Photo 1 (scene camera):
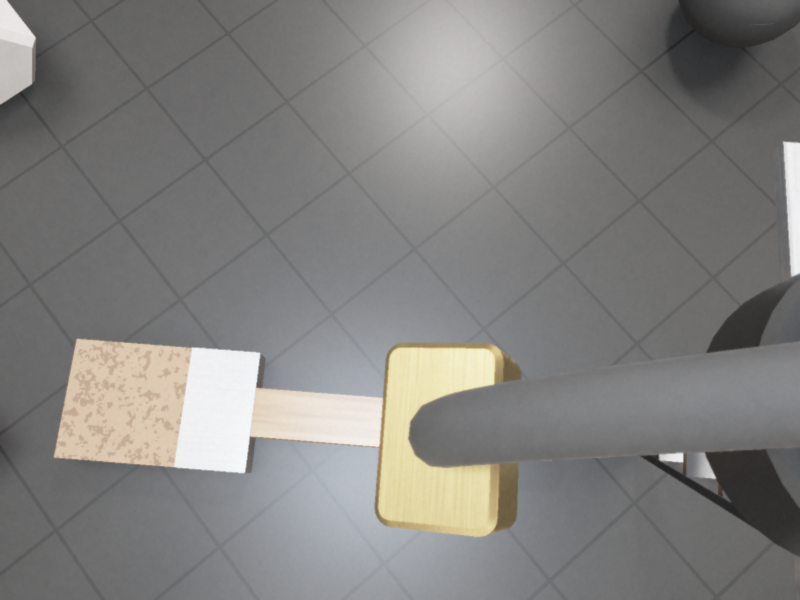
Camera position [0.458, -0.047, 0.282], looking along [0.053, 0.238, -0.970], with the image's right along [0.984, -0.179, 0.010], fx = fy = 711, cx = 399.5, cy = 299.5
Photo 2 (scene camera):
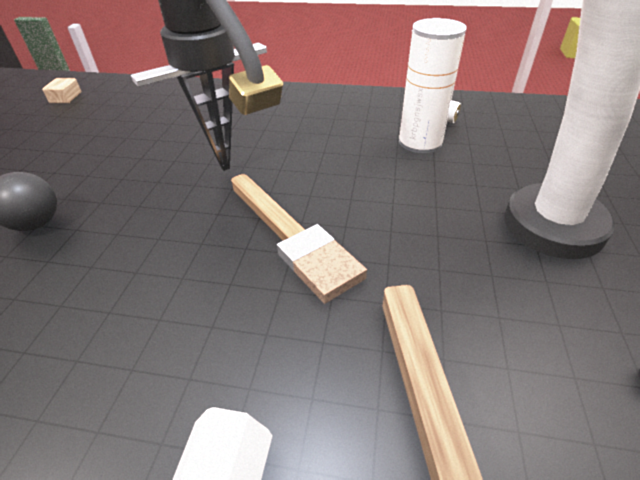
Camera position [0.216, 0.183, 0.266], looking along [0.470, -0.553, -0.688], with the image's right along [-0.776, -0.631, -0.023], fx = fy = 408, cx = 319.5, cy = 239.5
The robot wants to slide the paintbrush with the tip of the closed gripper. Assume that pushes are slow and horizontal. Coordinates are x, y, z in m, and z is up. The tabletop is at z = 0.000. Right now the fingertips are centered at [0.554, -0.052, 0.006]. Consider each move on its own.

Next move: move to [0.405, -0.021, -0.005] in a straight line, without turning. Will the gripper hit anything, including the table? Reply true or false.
true

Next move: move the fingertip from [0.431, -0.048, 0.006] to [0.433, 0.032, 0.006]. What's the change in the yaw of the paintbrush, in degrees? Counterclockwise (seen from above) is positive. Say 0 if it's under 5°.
43

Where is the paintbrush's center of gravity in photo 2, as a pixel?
[295, 236]
